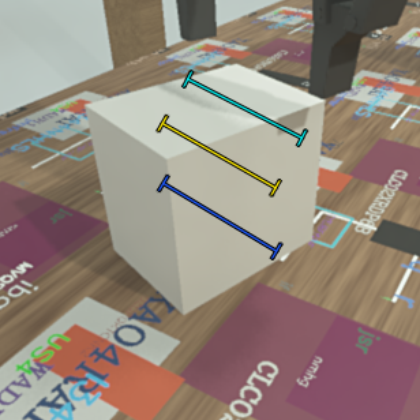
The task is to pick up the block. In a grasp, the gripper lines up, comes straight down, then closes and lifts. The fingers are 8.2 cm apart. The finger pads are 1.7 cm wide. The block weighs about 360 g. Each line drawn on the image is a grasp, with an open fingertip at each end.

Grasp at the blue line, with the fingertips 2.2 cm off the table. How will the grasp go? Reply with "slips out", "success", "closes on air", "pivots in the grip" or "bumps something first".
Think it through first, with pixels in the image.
Open fingertips: (163, 183) and (276, 251)
Way in: clear.
The fingers overlap it by 5.7 cm from their tips.
Width at the pads: 6.6 cm
Once gripped, the pads press on it about 10° from head-on.
Weight: about 360 g
Center of mass: (211, 180), 0.2 cm horizontally from the middle of where it's gripped
The pads can hold that.
Answer: success
